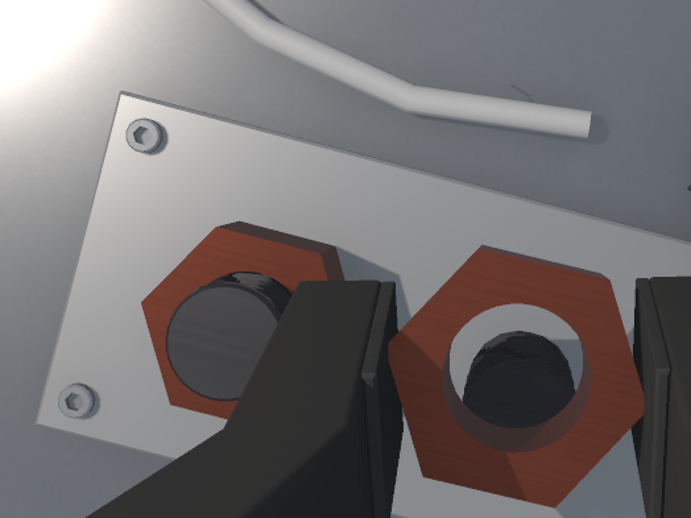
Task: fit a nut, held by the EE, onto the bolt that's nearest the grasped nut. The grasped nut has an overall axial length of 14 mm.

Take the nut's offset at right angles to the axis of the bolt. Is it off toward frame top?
Yes
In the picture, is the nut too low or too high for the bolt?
It's too high in the picture.
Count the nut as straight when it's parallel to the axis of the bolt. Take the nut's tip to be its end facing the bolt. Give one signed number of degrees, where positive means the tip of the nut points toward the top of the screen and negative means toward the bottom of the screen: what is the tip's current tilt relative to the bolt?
-3
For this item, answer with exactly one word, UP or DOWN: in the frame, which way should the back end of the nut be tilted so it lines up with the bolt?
DOWN
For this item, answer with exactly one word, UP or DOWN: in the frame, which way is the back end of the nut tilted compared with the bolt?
UP
